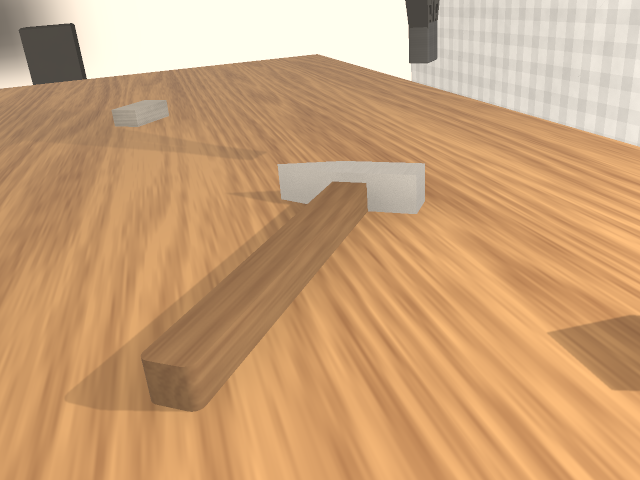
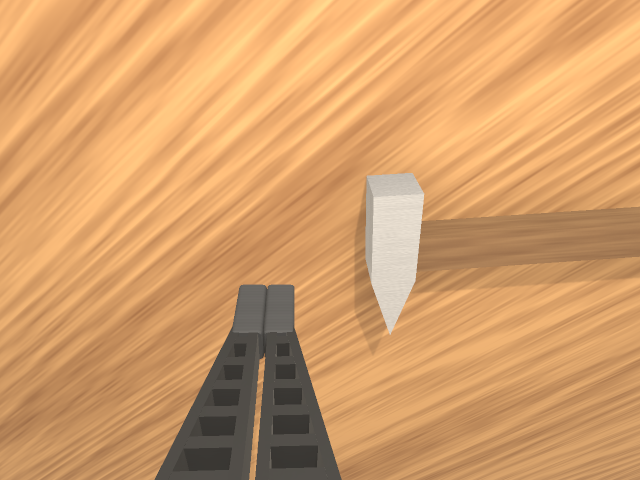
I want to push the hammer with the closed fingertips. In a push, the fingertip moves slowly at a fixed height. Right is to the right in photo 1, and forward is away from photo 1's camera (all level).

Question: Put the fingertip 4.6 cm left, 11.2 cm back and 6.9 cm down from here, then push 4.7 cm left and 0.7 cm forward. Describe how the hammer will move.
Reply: It slides, and turns clockwise by about 30° (seen from above).
